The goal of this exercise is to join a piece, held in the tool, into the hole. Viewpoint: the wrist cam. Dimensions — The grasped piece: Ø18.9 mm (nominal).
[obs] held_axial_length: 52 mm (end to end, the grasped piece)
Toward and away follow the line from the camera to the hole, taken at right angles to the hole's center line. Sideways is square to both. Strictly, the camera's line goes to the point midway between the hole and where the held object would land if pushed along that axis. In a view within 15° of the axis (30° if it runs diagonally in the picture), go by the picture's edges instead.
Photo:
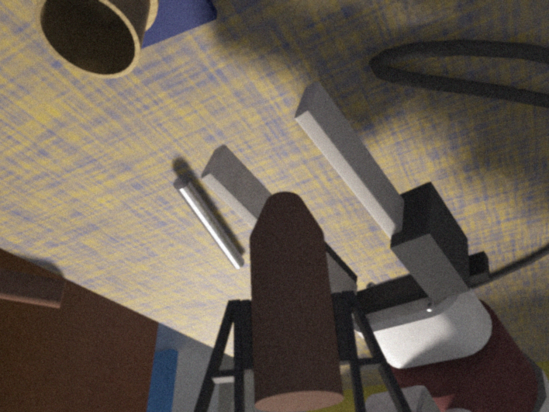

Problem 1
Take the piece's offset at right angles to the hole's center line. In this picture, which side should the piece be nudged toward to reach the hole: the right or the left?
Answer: It should be nudged toward the left.

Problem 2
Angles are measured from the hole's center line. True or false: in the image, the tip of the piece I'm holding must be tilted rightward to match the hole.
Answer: True

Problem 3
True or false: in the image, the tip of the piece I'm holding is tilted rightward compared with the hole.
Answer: False
